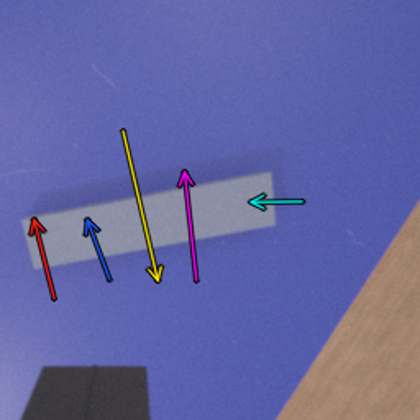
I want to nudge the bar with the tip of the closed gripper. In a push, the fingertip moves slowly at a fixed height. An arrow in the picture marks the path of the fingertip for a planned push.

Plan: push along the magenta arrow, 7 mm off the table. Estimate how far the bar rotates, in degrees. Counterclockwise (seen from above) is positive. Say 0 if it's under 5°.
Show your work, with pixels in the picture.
The push goes from [196, 281] to [184, 172].
In the picture, it goes mostly up.
The center of mass is at [148, 220].
The push's line passes right of the center of mass.
Pushing up, right of the center of mass, turns it counterclockwise.
Answer: 32
